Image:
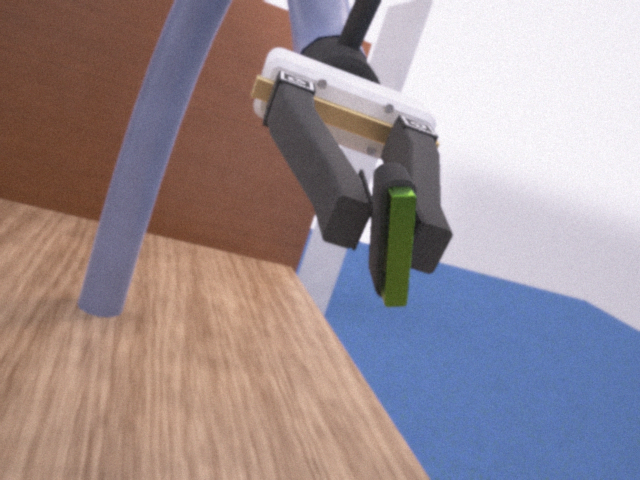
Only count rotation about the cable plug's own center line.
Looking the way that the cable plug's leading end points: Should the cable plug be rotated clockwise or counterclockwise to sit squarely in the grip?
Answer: counterclockwise
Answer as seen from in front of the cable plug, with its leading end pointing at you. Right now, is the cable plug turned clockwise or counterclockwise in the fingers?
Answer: counterclockwise
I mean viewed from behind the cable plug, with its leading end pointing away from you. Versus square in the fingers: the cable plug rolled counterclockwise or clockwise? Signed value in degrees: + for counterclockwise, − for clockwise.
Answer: -20.1
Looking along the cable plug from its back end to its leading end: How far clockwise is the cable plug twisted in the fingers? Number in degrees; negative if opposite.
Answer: +20.1
